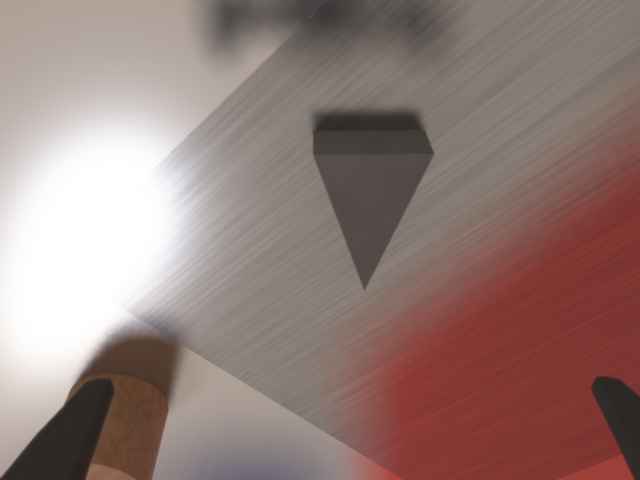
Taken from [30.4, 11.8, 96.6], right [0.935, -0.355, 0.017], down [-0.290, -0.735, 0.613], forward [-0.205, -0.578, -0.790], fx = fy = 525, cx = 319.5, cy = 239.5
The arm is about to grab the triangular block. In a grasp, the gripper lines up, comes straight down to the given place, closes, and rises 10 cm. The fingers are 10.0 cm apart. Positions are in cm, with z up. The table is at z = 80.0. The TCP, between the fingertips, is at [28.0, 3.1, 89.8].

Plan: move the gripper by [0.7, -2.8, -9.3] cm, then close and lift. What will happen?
It's held firmly, and lifts cleanly.

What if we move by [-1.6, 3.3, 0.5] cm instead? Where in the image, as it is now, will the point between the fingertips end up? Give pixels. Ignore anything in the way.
[209, 317]

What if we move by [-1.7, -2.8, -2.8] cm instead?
[323, 372]
